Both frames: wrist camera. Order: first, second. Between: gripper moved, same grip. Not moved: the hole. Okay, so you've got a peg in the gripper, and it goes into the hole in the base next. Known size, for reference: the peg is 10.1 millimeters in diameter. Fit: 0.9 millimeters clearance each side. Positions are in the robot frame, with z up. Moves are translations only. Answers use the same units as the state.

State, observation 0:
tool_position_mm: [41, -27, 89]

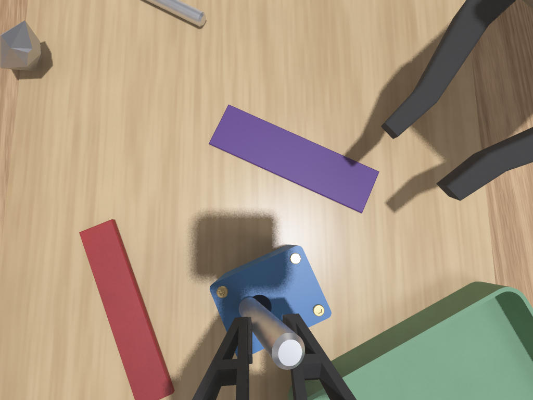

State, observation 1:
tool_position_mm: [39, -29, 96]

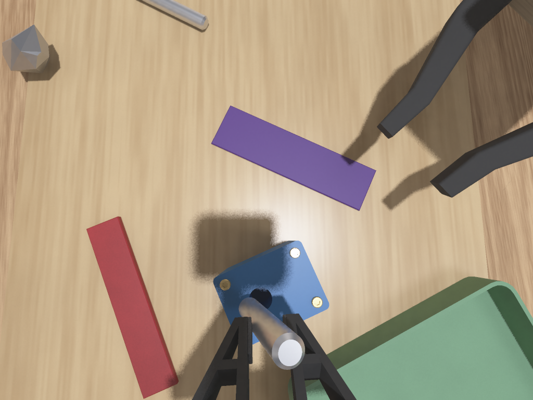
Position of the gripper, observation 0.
[41, -27, 89]
